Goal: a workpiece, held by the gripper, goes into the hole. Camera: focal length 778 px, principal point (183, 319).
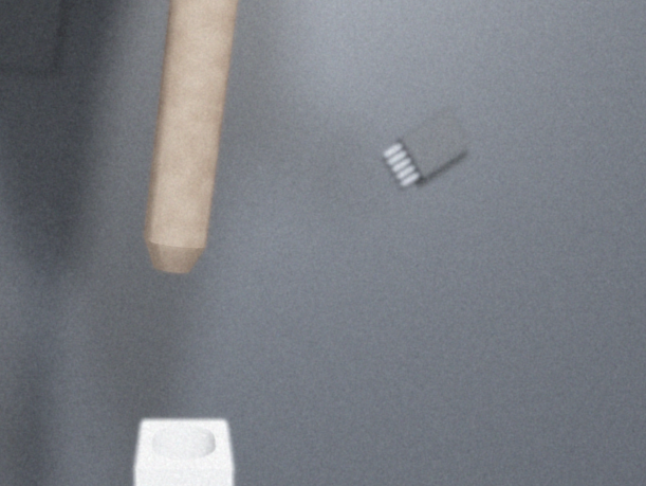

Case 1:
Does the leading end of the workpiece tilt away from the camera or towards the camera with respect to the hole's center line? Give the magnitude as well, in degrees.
towards, 1 deg
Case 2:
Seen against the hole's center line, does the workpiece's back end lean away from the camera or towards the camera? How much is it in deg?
away, 1 deg
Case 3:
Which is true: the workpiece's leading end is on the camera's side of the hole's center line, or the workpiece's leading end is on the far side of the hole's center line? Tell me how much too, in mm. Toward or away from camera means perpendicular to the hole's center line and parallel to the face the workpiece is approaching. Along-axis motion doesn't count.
camera's side, 1.5 mm
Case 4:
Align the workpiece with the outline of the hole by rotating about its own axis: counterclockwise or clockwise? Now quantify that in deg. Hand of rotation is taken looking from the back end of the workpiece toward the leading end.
clockwise, 6 deg
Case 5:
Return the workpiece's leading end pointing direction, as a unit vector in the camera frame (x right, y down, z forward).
[-0.12, 0.97, 0.22]
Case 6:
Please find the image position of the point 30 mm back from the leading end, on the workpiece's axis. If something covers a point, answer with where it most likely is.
(197, 50)
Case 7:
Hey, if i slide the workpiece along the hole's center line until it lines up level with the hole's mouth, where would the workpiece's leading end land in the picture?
(172, 445)
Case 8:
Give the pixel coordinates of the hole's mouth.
(183, 441)
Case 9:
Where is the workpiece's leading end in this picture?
(171, 268)
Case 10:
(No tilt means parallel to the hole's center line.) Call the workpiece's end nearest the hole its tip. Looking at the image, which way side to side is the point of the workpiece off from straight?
Left
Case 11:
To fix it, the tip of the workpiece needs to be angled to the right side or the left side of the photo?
It needs to be angled to the right side.
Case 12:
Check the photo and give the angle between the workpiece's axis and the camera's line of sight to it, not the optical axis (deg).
81 deg
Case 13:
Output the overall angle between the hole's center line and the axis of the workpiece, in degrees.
7 deg
